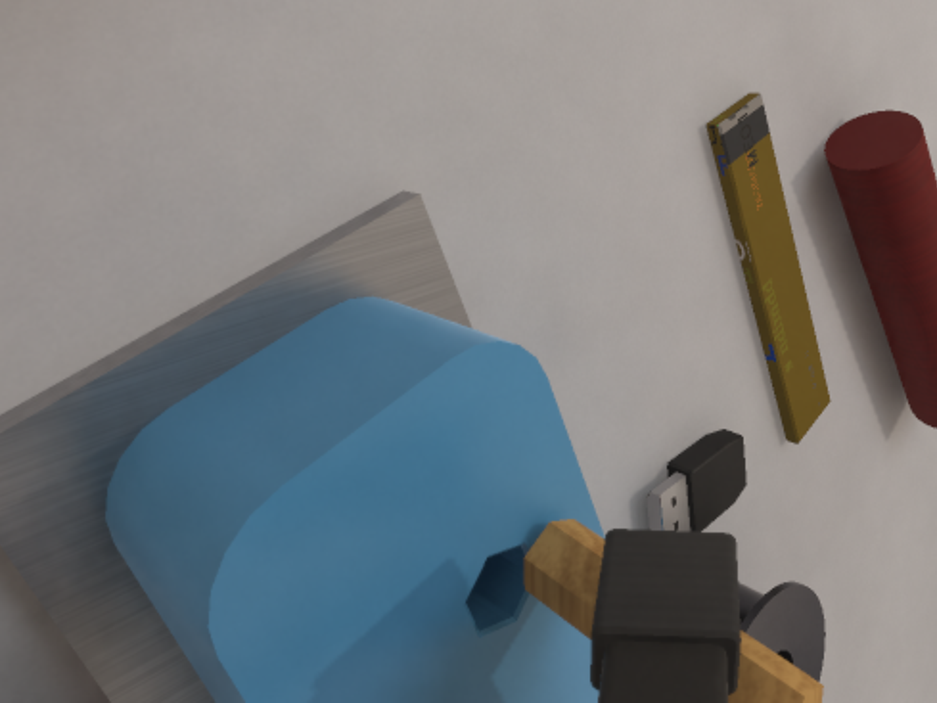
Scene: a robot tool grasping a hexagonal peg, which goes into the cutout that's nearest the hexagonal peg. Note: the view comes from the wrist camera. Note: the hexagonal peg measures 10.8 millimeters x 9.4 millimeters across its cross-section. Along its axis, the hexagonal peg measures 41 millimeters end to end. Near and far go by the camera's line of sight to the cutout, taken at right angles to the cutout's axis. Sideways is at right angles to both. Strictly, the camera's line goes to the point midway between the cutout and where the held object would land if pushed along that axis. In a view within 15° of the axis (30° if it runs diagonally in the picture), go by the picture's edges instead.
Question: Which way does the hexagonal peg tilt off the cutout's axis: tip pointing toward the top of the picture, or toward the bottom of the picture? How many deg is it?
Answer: 4° up
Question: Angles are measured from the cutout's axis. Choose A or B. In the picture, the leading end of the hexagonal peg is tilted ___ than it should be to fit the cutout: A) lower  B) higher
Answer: B
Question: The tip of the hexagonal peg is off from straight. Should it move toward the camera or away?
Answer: away
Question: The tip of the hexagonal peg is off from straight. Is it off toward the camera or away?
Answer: toward
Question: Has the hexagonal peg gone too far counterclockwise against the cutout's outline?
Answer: No
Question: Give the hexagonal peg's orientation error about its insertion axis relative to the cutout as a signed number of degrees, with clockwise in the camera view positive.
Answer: 13°
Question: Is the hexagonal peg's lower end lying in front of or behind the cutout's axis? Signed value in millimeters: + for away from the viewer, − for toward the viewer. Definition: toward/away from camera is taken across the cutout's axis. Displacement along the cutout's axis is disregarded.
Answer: +4
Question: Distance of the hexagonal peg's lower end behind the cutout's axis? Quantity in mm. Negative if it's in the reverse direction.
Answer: +4
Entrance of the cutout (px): [502, 589]
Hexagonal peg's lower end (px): [549, 553]
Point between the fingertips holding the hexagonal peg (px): [667, 619]
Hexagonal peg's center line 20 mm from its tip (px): [659, 631]
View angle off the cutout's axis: 48°
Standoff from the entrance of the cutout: 1 mm
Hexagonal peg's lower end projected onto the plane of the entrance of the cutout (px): [544, 550]
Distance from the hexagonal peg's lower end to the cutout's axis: 8 mm
